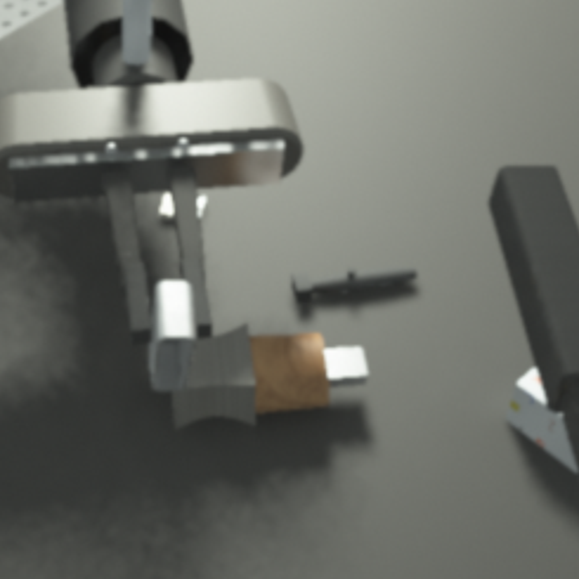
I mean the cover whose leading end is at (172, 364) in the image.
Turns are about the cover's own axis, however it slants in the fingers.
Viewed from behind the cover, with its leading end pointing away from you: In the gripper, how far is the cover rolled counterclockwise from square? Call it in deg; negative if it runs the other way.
5

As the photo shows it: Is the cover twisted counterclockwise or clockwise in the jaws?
Clockwise

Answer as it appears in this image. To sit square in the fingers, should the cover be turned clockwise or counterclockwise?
Counterclockwise
